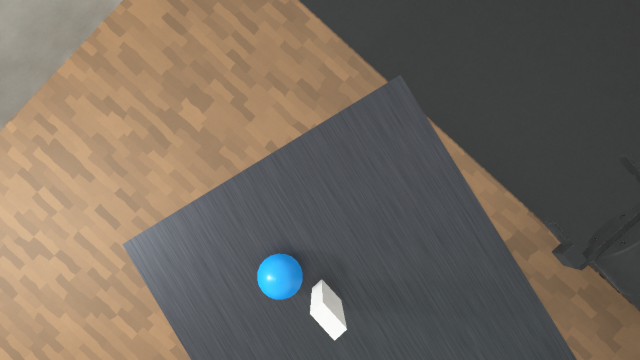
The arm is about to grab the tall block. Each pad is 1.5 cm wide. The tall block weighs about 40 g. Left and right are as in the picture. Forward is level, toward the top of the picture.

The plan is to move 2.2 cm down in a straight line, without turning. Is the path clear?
No
